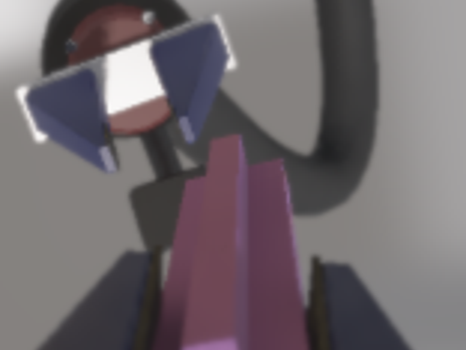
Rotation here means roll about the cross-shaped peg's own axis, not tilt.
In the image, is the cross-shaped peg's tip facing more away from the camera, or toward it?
Away
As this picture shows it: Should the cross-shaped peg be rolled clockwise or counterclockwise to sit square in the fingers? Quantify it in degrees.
Clockwise, 16°
